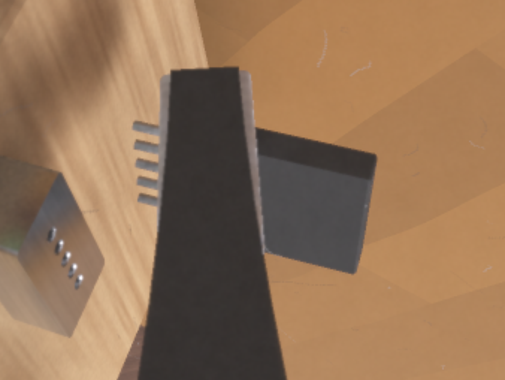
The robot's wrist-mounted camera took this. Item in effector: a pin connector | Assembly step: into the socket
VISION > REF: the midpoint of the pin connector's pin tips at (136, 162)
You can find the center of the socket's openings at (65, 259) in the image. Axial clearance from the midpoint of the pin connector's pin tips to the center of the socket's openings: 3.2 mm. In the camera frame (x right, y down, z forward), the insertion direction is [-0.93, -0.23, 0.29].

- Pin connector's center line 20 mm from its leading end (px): (281, 197)
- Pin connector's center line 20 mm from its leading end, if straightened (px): (278, 201)
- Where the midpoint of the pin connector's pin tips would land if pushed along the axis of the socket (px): (115, 156)

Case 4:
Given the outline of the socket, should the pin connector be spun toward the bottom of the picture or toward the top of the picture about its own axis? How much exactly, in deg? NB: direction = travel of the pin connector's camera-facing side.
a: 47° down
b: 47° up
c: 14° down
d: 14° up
c

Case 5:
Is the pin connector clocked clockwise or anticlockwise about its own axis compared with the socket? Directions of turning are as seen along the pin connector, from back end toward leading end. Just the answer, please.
Clockwise

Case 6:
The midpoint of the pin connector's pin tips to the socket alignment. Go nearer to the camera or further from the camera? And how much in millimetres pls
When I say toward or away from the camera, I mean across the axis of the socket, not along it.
6 mm nearer

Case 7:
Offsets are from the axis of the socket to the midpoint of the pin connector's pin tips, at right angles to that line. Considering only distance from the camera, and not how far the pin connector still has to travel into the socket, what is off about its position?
It is too far from the camera

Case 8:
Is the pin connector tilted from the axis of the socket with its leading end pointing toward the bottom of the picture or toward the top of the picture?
Down

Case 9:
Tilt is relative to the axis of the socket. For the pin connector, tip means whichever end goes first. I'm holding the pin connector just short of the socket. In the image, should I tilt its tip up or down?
Up

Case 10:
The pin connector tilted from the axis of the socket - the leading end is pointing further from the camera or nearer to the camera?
Nearer
